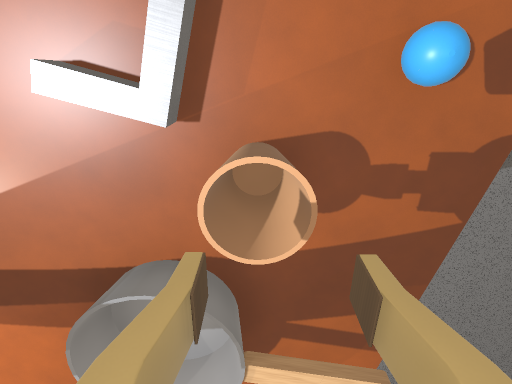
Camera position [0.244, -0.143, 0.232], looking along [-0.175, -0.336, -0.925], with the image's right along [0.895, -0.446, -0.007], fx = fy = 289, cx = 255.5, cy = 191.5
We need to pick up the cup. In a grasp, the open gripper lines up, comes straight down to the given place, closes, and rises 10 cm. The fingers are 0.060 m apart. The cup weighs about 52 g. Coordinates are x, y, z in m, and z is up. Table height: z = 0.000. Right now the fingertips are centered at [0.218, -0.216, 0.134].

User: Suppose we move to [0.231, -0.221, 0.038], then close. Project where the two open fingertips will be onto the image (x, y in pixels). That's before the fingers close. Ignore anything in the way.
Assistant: [248, 186] and [332, 187]

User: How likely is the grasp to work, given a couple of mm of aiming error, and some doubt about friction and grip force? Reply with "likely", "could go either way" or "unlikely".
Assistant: likely
